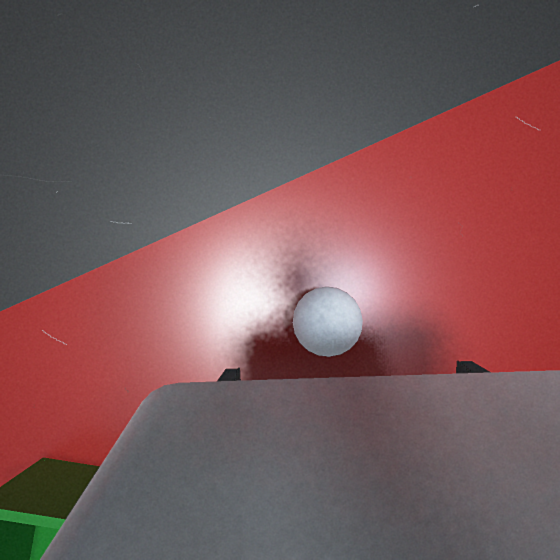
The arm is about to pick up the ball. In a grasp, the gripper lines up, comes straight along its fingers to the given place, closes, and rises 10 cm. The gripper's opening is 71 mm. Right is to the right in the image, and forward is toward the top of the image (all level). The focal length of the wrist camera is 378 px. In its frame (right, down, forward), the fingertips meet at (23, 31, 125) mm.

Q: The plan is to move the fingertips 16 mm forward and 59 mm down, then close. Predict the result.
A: It's held firmly, and lifts cleanly.

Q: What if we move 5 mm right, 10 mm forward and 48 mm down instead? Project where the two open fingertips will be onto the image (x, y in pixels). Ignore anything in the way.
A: (262, 333) and (417, 328)
